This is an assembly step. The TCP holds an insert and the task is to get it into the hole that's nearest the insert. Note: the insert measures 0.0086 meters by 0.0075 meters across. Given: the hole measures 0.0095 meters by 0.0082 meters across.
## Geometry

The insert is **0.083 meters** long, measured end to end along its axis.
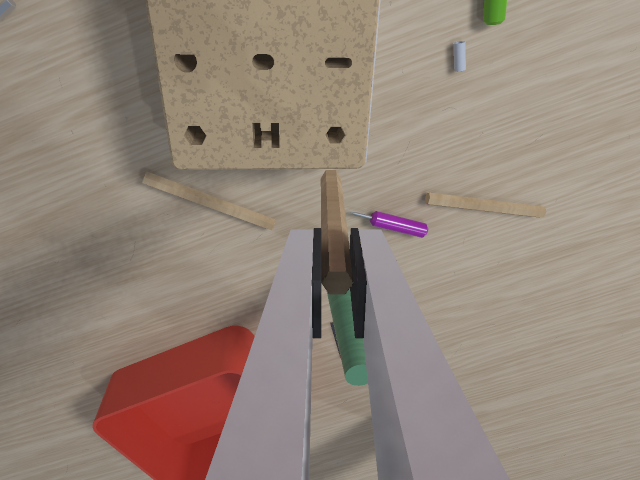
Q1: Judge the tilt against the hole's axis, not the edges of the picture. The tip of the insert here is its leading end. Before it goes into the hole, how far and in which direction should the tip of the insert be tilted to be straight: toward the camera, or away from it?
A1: 7° toward the camera
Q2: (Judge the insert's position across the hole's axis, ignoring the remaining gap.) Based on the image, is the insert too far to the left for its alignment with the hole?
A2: Yes
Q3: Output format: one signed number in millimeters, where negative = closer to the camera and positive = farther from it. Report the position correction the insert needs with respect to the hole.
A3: -6
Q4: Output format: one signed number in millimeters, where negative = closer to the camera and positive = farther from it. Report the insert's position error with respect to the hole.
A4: 6
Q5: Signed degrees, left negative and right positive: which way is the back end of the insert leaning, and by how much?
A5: -3°
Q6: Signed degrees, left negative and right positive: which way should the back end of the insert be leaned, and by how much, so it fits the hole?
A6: +3°
